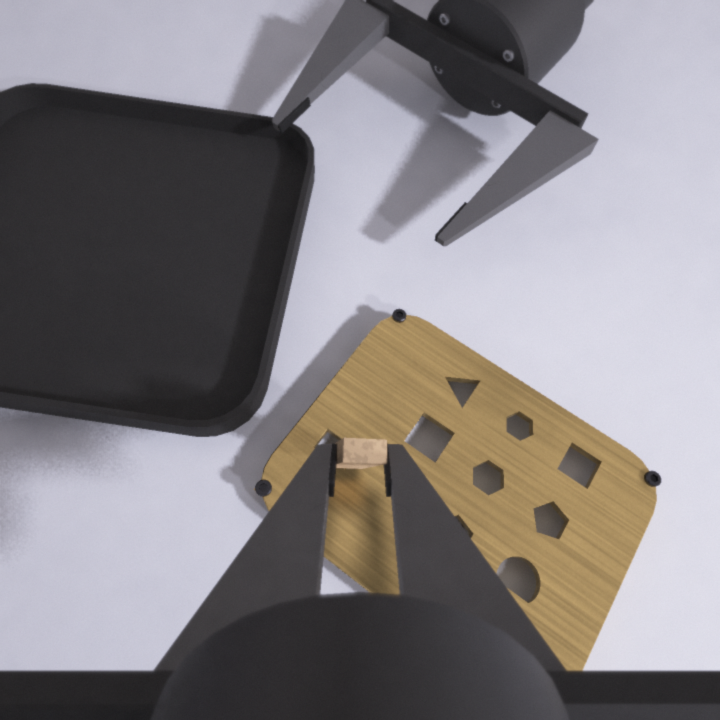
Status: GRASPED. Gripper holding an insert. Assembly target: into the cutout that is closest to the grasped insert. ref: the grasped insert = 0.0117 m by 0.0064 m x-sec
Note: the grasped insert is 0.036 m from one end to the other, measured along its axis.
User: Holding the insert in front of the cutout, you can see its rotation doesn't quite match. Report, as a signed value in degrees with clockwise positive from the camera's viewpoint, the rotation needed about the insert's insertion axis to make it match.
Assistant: +35 degrees
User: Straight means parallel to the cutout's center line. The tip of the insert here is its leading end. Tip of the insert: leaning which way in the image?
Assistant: Left
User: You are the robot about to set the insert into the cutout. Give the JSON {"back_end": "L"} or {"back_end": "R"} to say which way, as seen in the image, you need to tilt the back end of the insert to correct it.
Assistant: {"back_end": "L"}
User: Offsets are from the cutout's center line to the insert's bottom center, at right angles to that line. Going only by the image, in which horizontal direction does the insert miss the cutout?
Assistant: Rightward
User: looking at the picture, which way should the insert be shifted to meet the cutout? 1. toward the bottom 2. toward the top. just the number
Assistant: 2
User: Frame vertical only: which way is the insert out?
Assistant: Toward the bottom
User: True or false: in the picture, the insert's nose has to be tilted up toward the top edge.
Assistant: False
